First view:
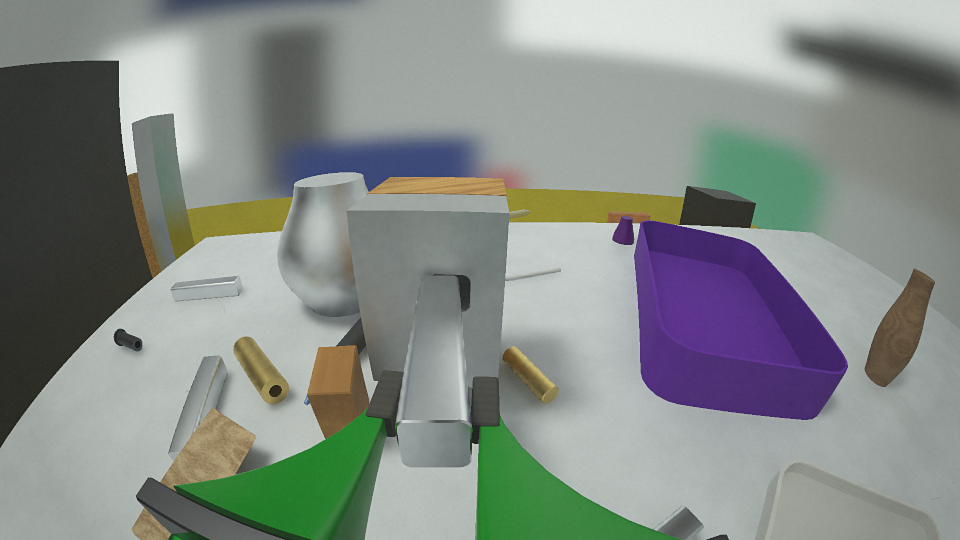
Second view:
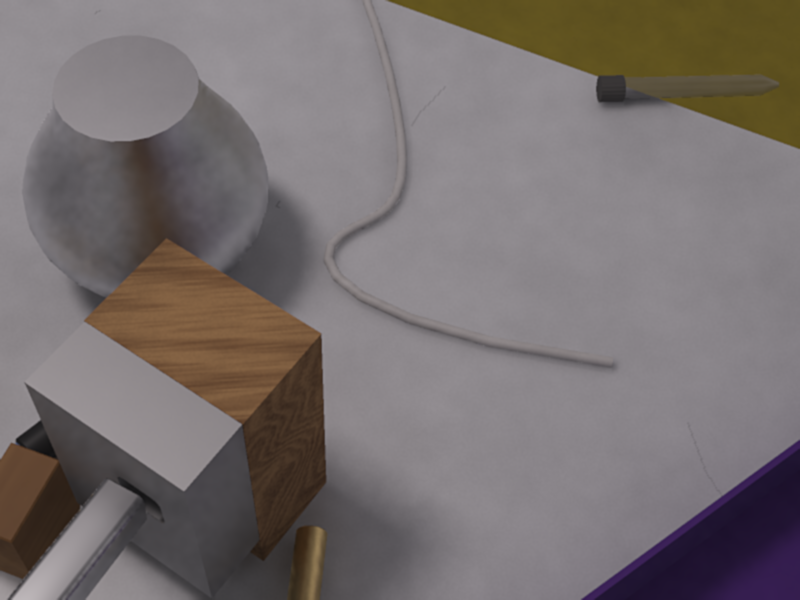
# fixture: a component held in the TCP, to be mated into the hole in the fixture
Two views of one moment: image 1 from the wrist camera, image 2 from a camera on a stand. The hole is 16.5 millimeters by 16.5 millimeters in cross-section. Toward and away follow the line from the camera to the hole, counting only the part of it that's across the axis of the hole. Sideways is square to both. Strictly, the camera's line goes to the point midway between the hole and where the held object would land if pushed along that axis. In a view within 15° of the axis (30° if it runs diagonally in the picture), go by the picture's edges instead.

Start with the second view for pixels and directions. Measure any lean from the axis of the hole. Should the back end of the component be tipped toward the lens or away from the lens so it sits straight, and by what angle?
Away from the lens, 7.9°
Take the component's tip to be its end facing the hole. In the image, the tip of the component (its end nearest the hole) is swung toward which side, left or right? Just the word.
left
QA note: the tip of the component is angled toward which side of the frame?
Left
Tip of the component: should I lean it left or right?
Right.
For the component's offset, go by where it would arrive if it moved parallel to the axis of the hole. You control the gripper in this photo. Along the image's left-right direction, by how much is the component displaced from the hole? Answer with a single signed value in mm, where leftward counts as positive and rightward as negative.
+3.8 mm
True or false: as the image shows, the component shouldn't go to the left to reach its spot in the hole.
True
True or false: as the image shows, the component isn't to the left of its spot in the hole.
False
